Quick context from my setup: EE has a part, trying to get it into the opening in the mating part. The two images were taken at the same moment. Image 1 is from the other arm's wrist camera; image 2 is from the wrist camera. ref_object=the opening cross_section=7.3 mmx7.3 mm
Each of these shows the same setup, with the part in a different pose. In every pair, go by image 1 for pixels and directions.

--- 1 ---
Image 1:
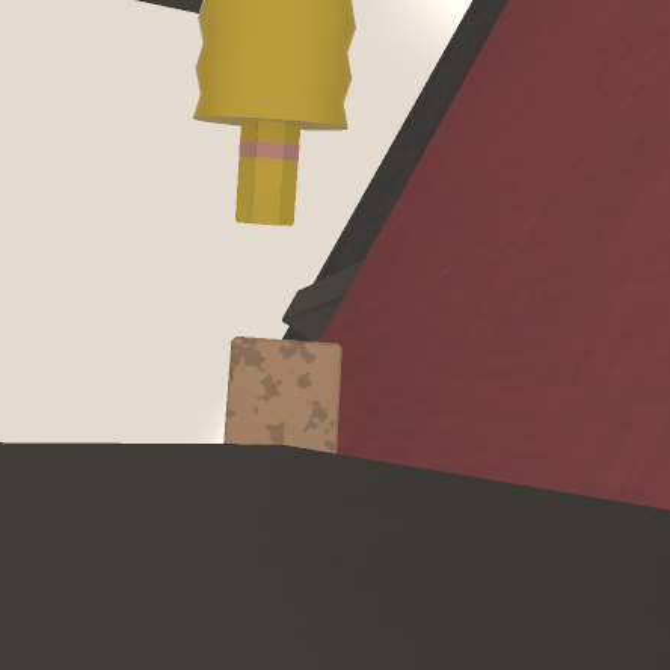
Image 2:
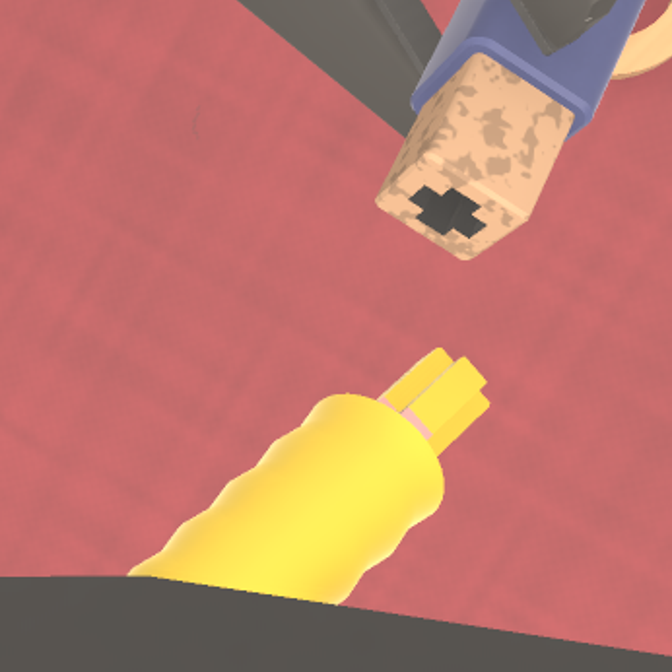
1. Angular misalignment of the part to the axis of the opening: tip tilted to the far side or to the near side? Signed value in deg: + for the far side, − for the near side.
20
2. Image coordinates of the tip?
[264, 223]
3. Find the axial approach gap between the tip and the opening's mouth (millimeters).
17 mm

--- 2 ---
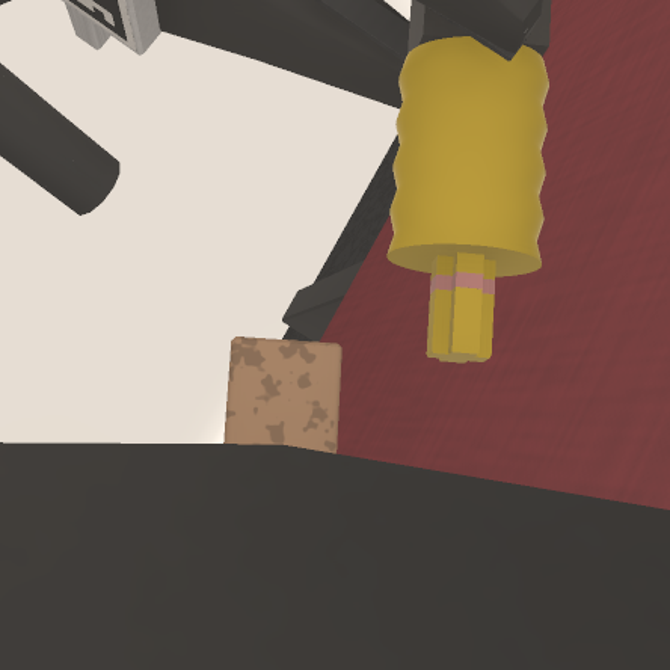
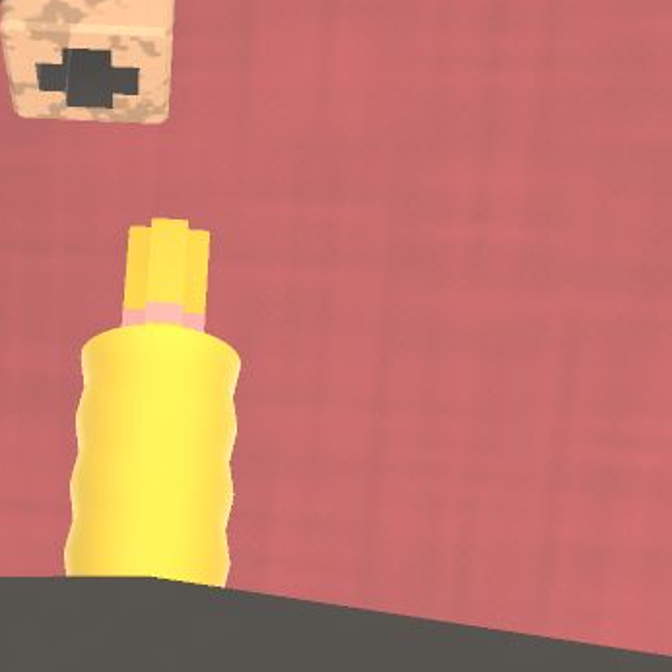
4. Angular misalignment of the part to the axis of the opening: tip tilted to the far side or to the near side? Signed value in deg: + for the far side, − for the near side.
1
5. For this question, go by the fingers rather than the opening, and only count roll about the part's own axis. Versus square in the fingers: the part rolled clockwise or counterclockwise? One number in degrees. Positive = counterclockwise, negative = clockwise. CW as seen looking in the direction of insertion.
0
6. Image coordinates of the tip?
[458, 357]
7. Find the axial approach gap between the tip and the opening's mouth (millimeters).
2 mm

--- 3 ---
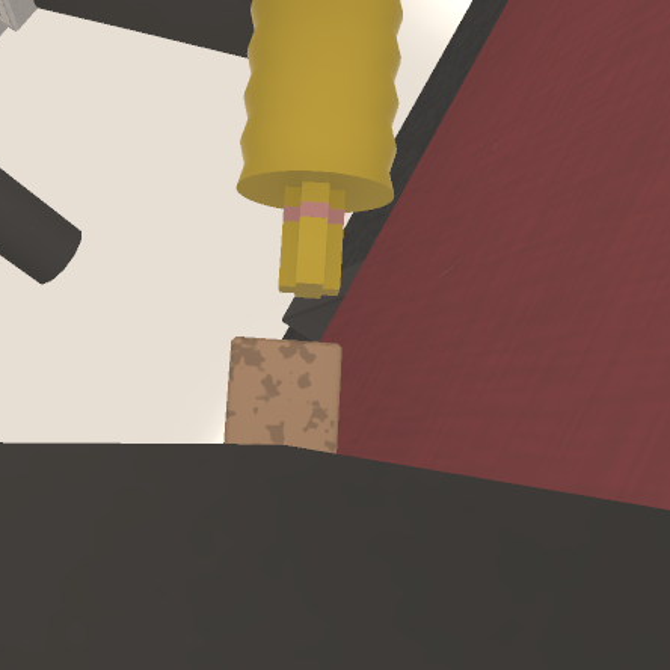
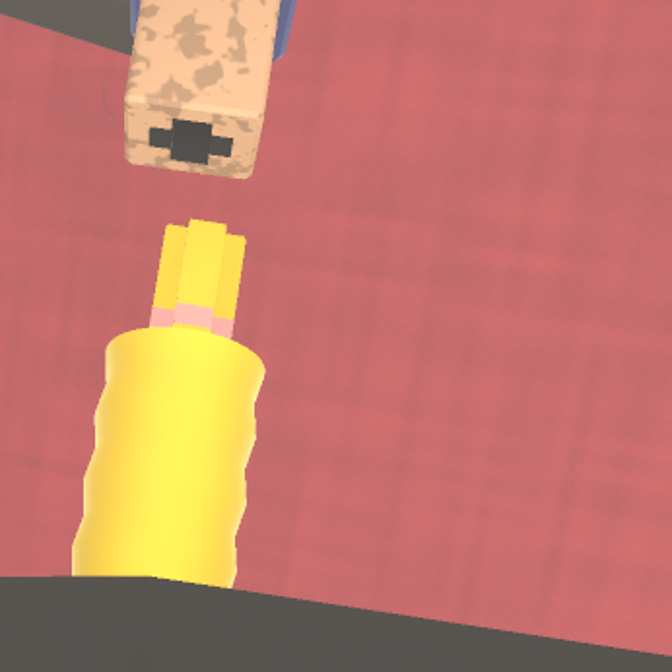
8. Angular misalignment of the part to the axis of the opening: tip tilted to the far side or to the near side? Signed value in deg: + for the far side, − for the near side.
0
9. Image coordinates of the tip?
[308, 290]
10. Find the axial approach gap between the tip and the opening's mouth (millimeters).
8 mm

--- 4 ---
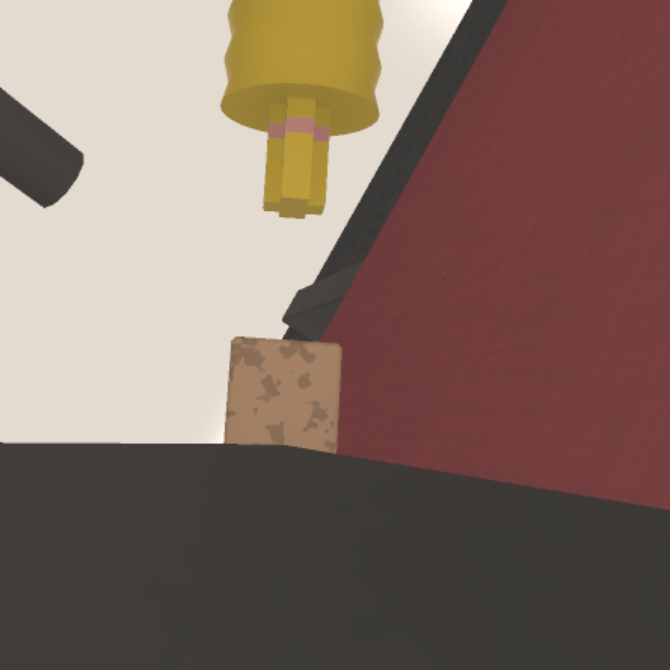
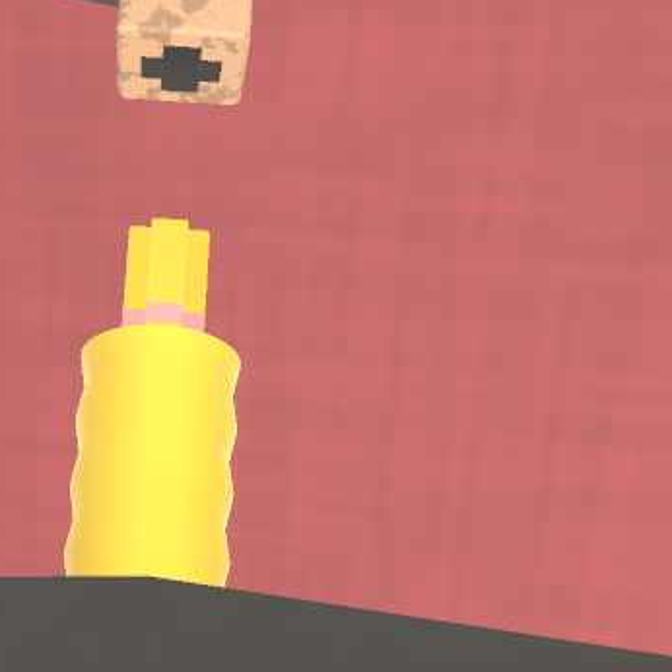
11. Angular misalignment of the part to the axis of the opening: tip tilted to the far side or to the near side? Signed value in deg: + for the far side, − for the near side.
0
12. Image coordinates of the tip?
[293, 208]
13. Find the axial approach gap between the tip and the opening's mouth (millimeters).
16 mm

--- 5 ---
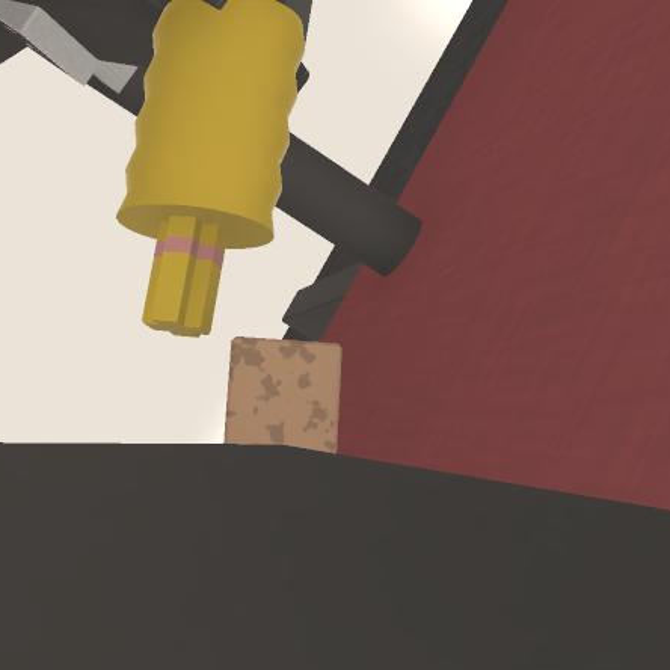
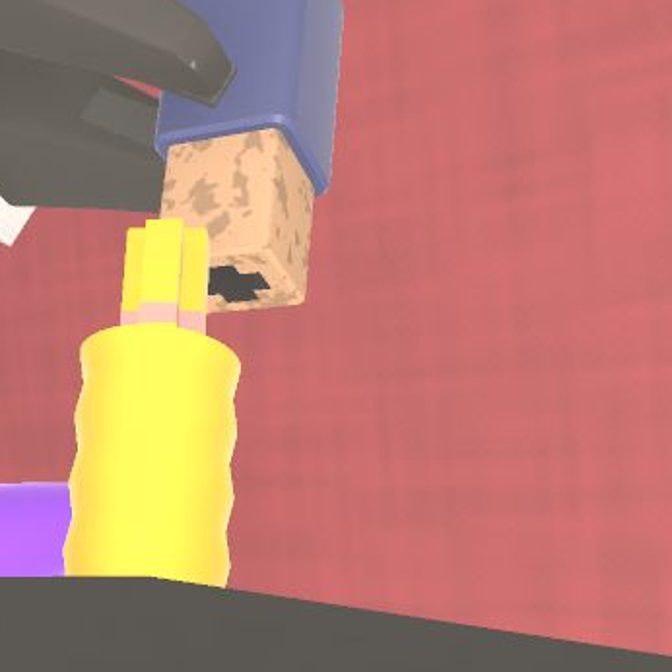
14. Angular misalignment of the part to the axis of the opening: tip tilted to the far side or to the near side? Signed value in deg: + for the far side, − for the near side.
0
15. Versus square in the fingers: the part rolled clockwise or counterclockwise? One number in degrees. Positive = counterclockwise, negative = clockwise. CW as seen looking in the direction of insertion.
9
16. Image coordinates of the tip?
[175, 329]
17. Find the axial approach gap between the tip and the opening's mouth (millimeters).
1 mm
